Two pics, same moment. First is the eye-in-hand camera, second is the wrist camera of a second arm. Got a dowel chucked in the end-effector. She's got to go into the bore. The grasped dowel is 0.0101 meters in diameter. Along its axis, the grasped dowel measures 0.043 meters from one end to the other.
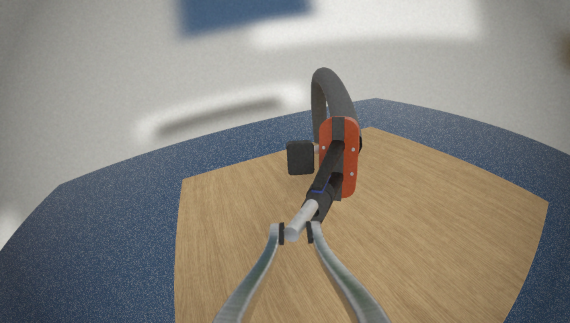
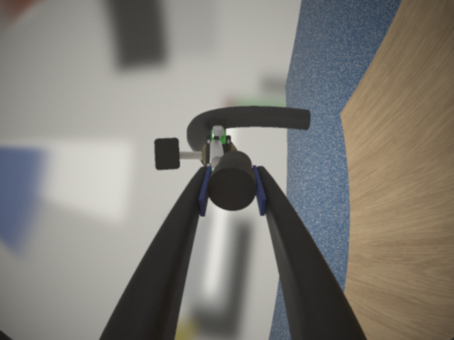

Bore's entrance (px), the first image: (313, 211)
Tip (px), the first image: (311, 205)
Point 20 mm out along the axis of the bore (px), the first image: (306, 227)
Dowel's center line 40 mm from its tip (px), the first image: (292, 231)
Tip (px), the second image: (217, 163)
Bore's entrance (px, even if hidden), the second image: (235, 166)
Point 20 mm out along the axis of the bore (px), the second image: (236, 156)
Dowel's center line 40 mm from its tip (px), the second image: (216, 145)
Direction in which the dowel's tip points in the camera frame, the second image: [0.08, 0.41, -0.91]
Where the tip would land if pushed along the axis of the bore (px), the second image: (216, 167)
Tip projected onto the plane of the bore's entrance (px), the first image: (314, 199)
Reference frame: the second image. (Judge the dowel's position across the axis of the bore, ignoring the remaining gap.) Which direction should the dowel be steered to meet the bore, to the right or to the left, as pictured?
It should be steered to the right.
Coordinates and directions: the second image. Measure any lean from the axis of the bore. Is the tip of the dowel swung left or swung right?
It's swung right.
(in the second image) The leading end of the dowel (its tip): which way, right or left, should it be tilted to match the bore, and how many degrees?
Left, 10°
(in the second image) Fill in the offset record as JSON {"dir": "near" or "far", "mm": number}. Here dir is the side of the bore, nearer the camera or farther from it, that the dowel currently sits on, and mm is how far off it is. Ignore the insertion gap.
{"dir": "far", "mm": 5}
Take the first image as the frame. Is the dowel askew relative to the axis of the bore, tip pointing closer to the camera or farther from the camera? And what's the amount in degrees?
Farther, 9°
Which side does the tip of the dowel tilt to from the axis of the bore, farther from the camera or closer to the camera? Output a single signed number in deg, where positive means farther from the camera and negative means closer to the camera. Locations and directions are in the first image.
9
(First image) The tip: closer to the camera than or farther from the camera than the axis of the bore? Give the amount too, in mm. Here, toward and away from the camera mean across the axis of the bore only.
Closer, 12 mm
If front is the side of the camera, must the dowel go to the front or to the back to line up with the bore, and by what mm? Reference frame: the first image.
To the back, 12 mm.
